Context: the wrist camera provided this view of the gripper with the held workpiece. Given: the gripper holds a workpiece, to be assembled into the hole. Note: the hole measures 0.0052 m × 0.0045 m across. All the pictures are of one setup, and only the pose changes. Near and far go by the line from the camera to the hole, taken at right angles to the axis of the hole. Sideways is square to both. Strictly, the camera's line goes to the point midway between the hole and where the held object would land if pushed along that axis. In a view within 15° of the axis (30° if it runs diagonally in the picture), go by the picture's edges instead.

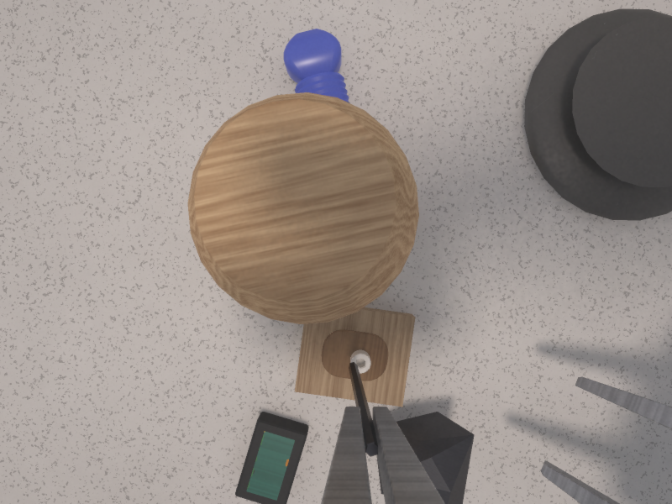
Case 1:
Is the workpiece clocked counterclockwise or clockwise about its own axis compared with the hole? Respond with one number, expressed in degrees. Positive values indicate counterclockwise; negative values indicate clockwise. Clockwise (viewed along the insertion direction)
-6
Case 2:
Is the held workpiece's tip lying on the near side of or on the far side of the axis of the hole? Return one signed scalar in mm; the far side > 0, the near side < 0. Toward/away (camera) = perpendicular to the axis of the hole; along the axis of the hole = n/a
-1.2
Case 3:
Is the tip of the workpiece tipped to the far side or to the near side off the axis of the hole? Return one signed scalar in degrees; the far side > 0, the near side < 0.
-1
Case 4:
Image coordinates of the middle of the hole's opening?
(360, 363)
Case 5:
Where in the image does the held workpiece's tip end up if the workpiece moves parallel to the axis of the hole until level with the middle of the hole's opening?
(352, 362)

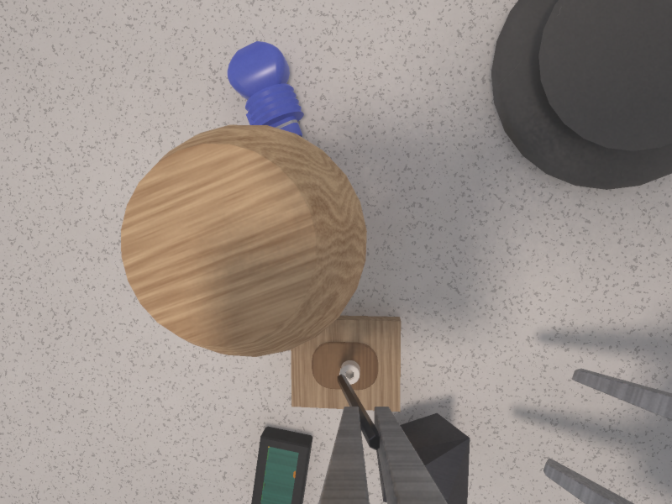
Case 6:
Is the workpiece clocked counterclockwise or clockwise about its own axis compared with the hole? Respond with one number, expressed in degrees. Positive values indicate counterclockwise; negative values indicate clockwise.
3
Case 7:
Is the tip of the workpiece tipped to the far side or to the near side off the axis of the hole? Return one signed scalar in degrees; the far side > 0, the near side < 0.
12
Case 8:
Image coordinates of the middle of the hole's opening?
(349, 374)
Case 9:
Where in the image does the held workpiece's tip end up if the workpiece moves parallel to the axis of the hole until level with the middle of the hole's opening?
(342, 373)

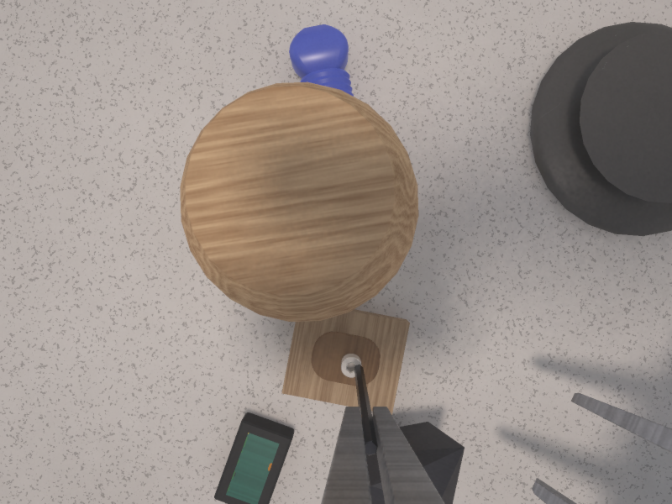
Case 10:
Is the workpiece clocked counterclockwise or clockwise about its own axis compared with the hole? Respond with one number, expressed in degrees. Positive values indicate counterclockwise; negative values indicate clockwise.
-3
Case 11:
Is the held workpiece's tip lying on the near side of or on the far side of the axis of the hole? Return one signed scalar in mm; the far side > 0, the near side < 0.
0.9
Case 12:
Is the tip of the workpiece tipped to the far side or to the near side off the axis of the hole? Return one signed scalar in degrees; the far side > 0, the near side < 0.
0
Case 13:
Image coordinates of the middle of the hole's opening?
(351, 367)
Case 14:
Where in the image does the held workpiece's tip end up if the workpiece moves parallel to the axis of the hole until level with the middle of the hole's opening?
(358, 368)

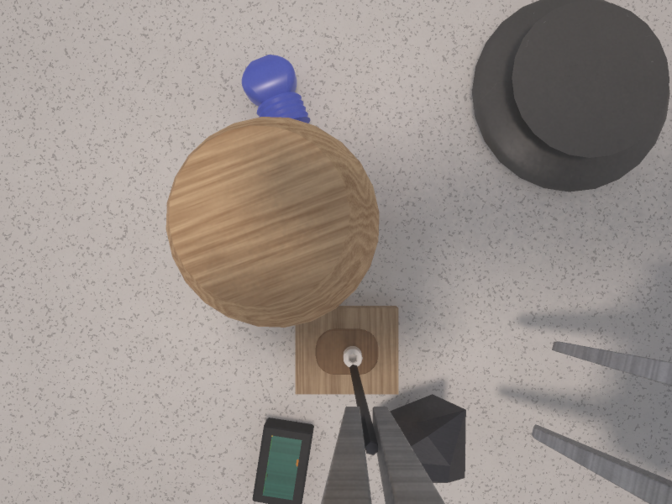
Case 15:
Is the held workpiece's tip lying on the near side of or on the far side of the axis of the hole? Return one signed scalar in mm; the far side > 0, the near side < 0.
0.1
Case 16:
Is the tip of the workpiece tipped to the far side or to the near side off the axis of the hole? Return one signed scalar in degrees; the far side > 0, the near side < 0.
0
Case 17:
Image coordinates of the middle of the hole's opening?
(352, 358)
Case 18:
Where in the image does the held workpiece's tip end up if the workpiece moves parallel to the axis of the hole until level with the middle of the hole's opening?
(352, 358)

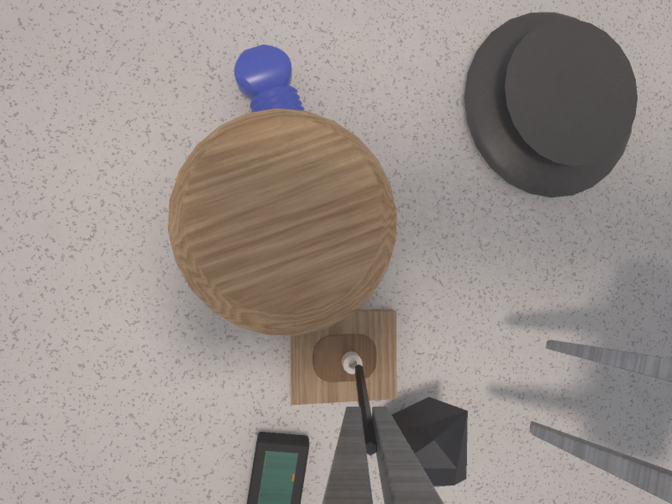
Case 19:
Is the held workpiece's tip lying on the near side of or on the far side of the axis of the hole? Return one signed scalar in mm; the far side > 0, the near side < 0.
-0.5
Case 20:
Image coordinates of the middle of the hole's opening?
(353, 364)
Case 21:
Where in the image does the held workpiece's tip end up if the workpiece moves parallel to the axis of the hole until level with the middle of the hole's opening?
(354, 362)

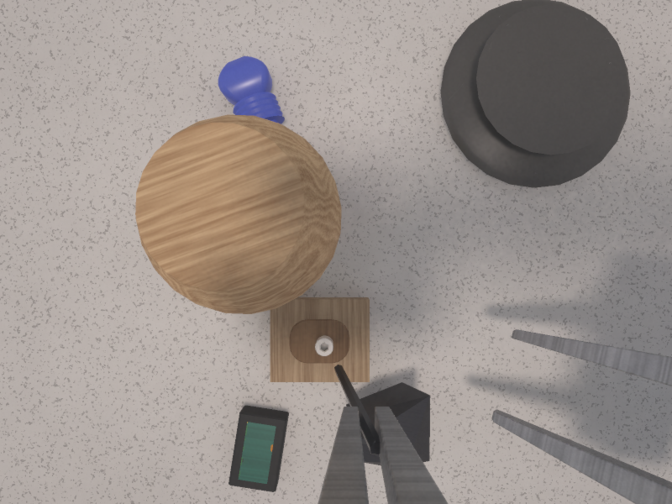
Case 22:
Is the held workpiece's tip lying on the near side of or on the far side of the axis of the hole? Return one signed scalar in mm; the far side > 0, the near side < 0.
3.2
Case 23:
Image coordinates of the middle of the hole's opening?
(324, 347)
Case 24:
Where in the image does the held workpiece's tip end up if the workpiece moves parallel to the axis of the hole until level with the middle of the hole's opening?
(338, 354)

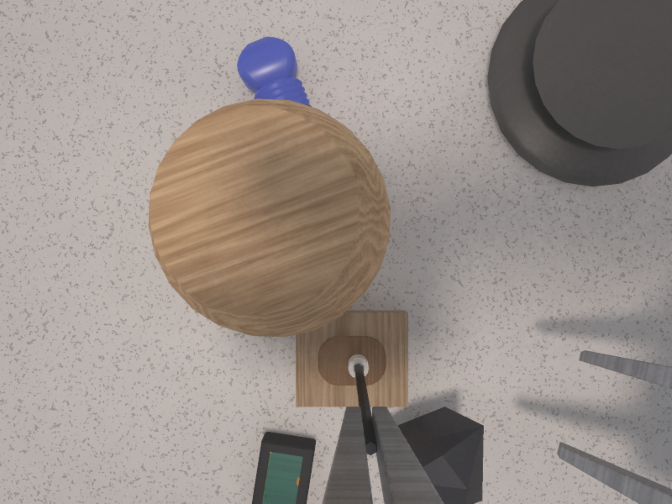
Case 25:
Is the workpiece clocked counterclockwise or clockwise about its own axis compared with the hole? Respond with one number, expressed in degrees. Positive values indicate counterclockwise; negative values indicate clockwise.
0
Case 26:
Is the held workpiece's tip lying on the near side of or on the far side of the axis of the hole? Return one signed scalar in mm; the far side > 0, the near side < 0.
0.0
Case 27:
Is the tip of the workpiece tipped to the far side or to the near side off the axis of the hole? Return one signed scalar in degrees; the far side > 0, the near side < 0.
0
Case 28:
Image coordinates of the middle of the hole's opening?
(358, 368)
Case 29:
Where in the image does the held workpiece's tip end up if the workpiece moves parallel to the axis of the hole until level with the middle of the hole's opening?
(358, 368)

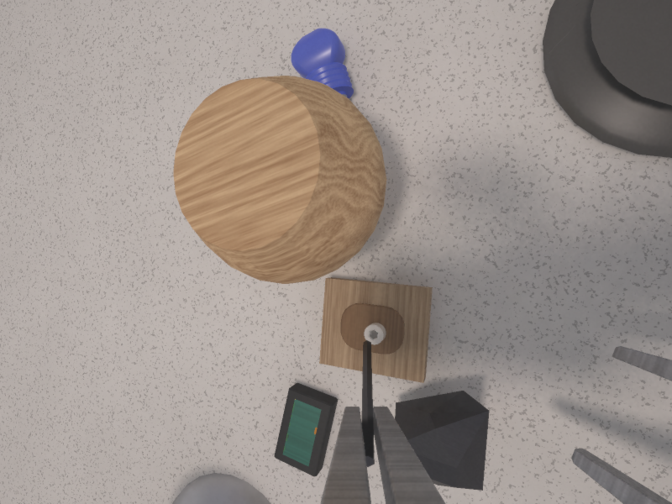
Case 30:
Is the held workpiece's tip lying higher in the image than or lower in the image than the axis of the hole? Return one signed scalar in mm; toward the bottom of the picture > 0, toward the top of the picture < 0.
2.9
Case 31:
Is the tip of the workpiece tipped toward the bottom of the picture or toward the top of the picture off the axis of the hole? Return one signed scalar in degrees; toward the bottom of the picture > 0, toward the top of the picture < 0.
-14
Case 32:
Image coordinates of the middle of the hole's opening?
(373, 334)
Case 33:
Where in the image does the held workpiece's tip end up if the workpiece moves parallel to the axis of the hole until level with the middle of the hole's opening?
(372, 340)
